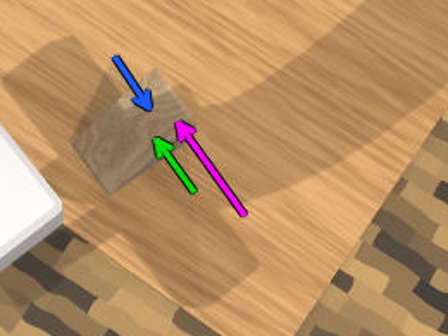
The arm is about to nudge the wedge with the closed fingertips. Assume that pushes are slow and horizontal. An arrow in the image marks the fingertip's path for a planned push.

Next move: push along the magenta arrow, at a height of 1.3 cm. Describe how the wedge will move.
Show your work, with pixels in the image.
The push goes from [243, 214] to [179, 124].
In the image, it goes mostly up.
The center of mass is at [143, 128].
The push's line passes right of the center of mass.
Pushing up, right of the center of mass, turns it counterclockwise.
Answer: It slides, and turns counterclockwise by about 30° (seen from above).
